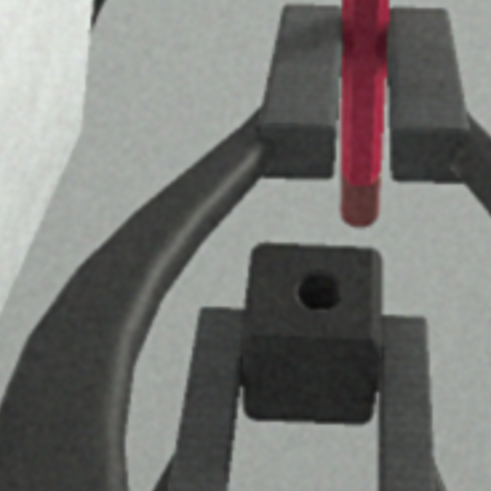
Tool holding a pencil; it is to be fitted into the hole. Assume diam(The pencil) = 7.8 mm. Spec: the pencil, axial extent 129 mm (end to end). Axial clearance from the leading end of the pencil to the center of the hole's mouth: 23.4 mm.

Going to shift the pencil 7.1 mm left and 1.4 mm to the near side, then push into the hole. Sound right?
Yes. It's already straight, so go ahead.
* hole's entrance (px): [318, 290]
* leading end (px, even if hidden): [359, 214]
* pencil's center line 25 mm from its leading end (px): [362, 126]
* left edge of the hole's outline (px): [298, 289]
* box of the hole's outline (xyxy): [298, 272, 339, 309]
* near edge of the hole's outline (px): [317, 309]
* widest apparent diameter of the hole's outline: 42 px
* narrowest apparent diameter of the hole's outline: 36 px
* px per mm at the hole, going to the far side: 4.3
